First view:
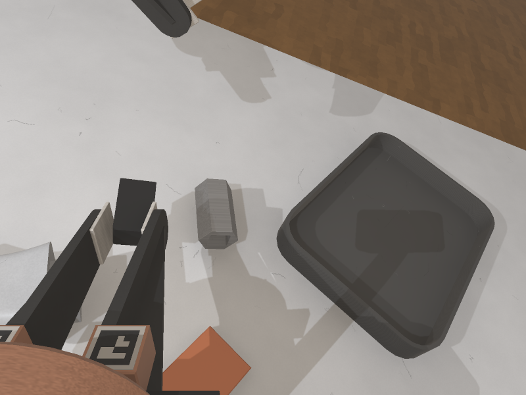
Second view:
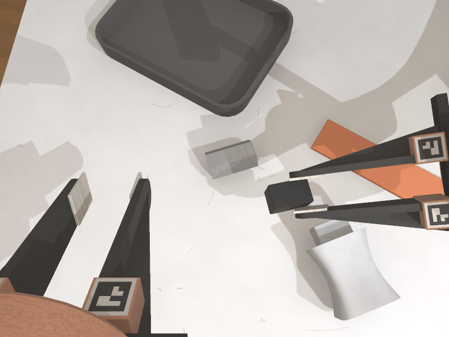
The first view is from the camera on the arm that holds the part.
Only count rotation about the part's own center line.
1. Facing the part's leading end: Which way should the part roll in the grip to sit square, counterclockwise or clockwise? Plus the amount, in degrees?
17° clockwise

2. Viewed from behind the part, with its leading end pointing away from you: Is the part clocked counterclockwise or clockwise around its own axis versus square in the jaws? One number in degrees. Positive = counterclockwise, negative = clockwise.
-17

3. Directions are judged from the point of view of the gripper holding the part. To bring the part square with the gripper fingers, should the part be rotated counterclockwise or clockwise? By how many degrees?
17° counterclockwise
